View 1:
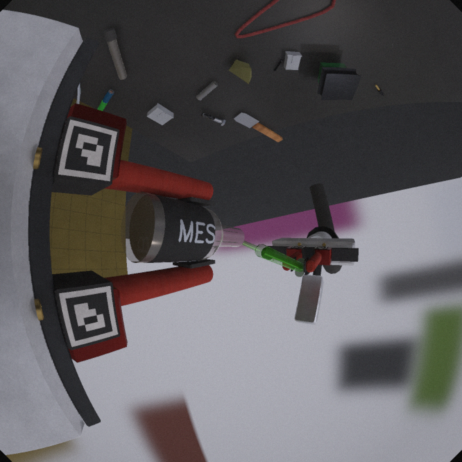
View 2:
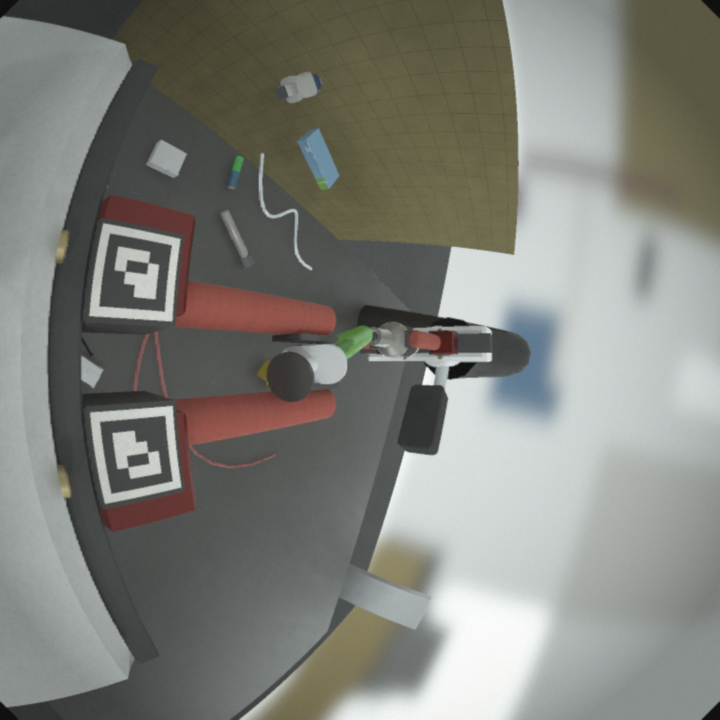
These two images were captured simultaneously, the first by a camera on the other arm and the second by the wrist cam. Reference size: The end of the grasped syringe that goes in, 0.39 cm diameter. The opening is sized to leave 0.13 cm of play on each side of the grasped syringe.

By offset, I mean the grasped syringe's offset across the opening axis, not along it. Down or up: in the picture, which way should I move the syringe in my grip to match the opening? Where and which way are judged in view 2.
down
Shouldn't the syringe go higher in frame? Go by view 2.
No
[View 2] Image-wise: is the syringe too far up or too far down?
Too far up
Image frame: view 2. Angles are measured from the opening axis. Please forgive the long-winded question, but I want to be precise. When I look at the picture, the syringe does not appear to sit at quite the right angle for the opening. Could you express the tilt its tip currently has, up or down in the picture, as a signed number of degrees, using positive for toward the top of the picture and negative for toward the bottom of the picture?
+8°
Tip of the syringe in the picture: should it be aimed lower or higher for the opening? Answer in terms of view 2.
lower
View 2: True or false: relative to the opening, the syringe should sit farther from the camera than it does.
True
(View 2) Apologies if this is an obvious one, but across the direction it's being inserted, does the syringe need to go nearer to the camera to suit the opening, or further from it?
further
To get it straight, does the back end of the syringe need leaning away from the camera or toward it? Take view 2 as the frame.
Away from the camera
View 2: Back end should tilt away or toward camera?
away
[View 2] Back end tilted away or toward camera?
toward
